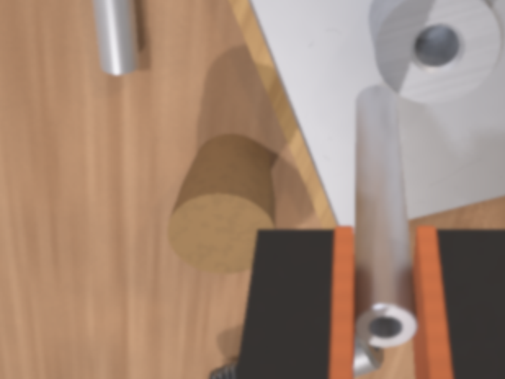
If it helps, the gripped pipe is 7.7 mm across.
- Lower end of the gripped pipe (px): [376, 103]
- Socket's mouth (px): [437, 48]
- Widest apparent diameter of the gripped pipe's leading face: 41 px
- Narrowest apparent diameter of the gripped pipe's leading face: 35 px
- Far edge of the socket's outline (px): [442, 68]
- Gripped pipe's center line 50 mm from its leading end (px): [385, 316]
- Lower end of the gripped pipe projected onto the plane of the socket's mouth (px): [375, 99]
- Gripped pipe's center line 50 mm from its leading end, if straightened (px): [411, 313]
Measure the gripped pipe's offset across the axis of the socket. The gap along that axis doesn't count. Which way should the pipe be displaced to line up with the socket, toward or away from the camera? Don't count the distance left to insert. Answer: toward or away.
toward
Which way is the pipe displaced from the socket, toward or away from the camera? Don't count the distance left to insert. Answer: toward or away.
away
